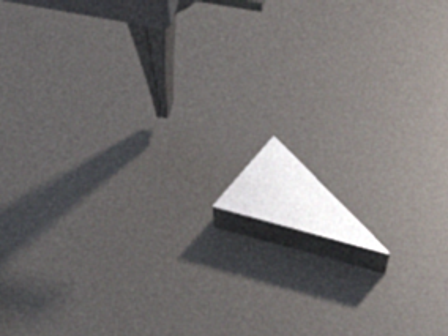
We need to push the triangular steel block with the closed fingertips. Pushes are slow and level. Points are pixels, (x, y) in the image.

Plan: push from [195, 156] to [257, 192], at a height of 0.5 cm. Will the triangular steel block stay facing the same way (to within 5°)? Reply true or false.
true
